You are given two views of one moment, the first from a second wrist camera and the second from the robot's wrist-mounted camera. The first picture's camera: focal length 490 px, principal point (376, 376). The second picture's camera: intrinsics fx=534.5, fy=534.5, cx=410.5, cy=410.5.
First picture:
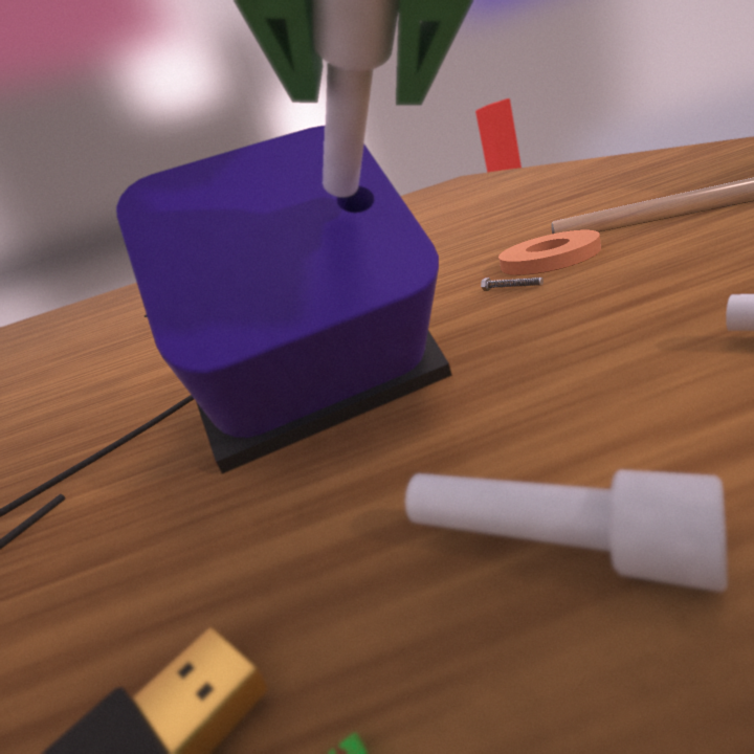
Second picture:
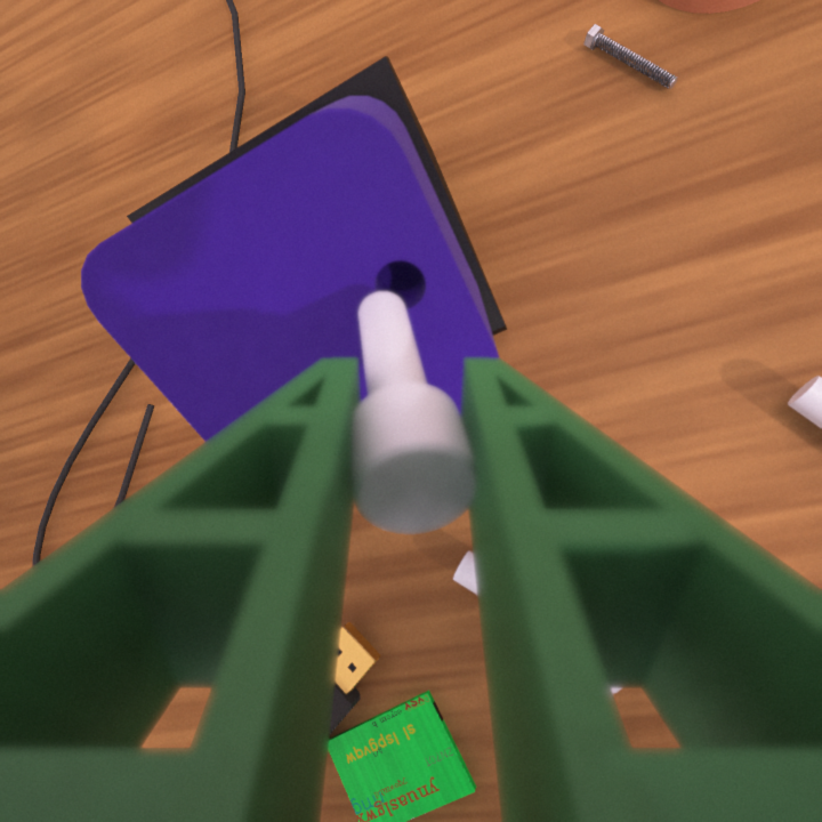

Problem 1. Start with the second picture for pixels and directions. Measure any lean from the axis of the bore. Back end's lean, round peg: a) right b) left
a
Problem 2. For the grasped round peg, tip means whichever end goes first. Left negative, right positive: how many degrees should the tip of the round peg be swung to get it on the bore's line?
7.9°
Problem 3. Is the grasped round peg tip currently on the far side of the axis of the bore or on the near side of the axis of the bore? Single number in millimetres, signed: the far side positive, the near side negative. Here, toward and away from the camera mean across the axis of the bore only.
3
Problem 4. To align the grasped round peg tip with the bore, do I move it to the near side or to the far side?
Near side
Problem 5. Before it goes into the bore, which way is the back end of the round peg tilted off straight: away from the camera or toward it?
The back end is tilted 3.1° away from the camera.
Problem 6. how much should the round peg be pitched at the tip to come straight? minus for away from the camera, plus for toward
-3.1°
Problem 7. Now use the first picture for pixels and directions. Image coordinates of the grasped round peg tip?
(340, 183)
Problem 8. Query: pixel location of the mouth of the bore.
(355, 199)
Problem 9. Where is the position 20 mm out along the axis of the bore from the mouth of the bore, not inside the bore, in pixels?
(351, 119)
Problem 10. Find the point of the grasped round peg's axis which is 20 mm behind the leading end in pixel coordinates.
(347, 100)
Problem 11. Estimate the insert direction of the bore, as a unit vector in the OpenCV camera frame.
[0.00, 0.46, 0.89]
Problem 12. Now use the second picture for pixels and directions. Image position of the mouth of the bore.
(400, 285)
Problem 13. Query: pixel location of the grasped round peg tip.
(382, 313)
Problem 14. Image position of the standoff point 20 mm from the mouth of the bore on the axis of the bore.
(398, 335)
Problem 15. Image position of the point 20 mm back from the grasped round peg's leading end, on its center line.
(395, 381)
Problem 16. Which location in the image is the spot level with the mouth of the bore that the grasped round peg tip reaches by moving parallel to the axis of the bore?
(384, 298)
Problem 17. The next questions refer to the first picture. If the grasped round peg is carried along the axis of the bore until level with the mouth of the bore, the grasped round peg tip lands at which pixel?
(342, 206)
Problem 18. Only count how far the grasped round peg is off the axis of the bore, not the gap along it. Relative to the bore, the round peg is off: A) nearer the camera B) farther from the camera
A
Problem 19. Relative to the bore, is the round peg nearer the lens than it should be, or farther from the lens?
Nearer
